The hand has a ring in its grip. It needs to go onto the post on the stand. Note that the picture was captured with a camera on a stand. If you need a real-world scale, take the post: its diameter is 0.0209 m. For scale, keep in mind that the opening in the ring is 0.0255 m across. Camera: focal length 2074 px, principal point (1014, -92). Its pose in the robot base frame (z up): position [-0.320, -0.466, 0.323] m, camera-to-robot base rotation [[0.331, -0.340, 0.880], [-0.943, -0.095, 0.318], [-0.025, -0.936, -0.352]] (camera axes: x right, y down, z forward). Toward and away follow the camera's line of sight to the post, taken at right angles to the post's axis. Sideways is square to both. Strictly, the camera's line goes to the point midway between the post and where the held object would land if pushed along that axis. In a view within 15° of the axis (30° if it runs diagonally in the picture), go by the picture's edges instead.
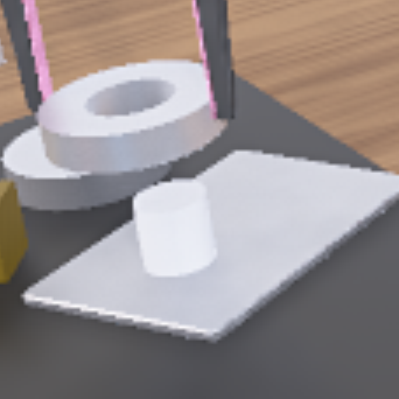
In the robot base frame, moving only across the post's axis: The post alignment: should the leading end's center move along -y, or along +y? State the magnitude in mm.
-y, 4 mm
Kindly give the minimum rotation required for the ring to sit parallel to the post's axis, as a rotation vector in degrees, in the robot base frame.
[1, 0, 0]
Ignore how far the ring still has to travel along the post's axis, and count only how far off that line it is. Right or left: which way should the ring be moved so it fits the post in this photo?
right
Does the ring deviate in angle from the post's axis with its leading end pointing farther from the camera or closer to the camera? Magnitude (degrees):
0°
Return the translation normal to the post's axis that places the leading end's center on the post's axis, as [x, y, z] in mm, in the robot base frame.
[2.8, -4.4, 0.0]
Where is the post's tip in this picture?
(169, 196)
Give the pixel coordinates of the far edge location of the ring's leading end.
(132, 101)
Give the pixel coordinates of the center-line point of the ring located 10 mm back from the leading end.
(131, 103)
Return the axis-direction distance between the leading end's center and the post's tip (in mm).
22 mm
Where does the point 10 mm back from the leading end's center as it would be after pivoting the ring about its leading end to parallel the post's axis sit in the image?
(132, 103)
